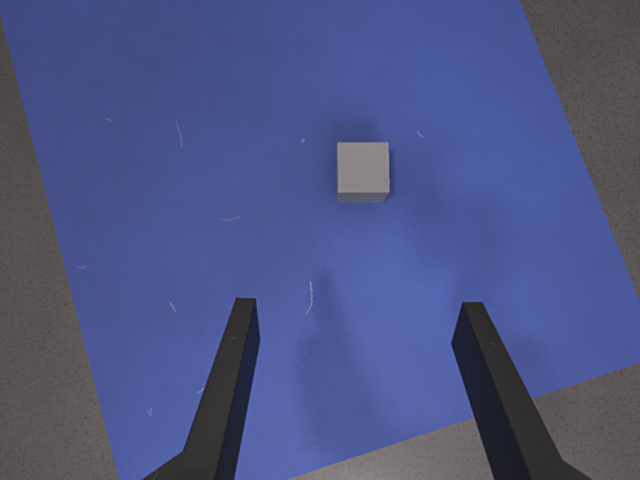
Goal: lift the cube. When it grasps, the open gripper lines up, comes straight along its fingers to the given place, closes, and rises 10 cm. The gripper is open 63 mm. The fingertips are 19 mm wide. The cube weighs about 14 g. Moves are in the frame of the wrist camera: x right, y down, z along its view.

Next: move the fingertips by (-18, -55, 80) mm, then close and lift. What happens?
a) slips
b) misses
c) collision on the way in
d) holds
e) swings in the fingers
c

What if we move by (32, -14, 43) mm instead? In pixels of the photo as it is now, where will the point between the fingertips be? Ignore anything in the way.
(424, 269)

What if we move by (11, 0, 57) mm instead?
(369, 296)

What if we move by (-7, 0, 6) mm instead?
(334, 318)

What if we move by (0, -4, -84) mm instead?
(427, 440)
